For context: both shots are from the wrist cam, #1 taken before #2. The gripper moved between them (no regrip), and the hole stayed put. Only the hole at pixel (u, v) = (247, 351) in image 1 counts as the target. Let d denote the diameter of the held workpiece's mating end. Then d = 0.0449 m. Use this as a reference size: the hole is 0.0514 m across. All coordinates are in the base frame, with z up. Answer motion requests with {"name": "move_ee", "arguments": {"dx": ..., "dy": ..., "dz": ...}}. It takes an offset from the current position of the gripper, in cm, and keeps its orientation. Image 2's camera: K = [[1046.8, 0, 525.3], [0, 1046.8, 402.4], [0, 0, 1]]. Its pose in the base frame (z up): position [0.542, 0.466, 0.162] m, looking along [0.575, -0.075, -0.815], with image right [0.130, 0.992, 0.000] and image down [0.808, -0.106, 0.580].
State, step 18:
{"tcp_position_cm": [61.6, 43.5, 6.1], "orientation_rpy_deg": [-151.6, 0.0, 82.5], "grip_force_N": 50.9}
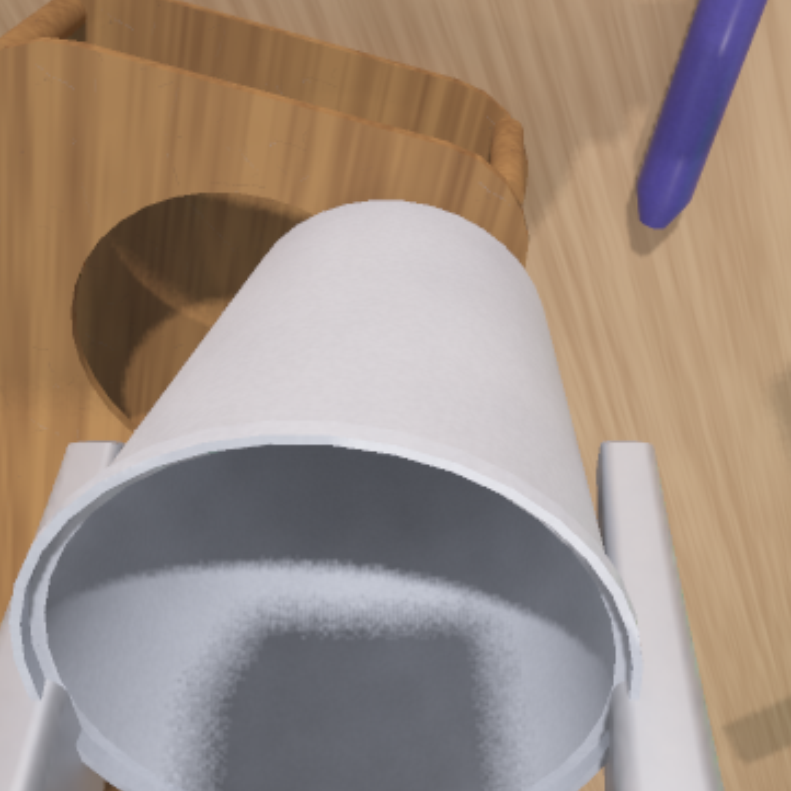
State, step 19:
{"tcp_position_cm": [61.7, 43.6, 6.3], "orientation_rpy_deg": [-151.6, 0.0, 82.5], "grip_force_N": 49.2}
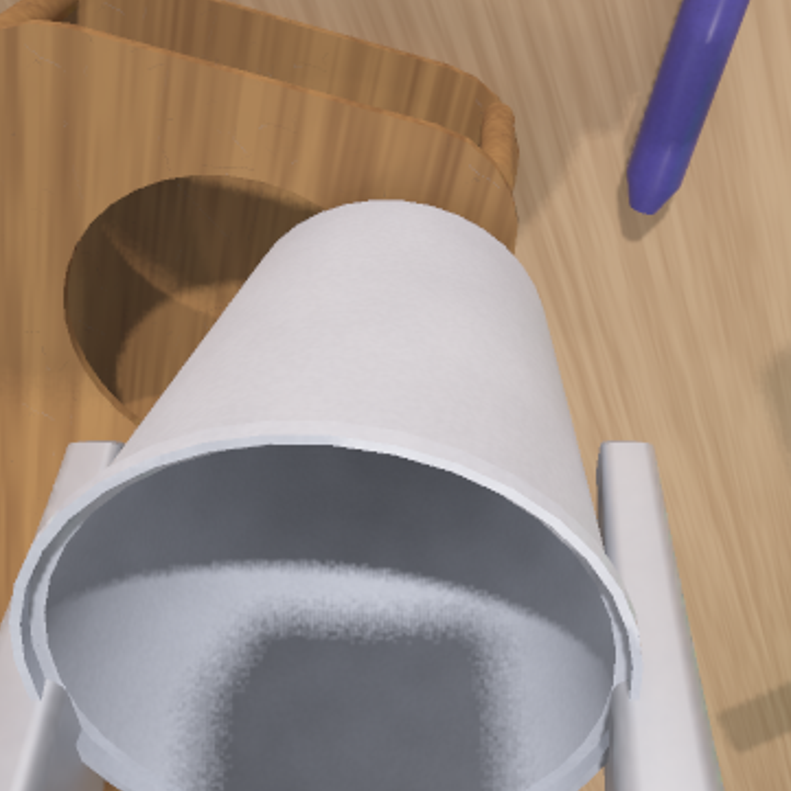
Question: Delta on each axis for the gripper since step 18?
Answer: [0.1, 0.1, 0.2]

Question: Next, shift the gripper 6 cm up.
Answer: {"name": "move_ee", "arguments": {"dx": 0.0, "dy": 0.0, "dz": 6.0}}
